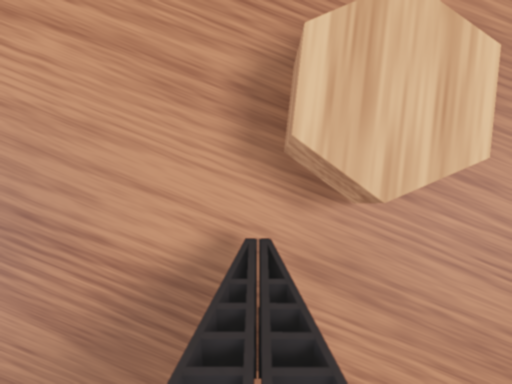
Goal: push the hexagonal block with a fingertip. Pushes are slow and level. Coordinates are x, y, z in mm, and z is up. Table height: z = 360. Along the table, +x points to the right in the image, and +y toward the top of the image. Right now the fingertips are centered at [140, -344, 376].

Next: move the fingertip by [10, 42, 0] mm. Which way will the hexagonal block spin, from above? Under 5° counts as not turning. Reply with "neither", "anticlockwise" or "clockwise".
clockwise

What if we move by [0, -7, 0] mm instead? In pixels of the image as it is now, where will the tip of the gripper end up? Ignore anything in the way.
[258, 288]
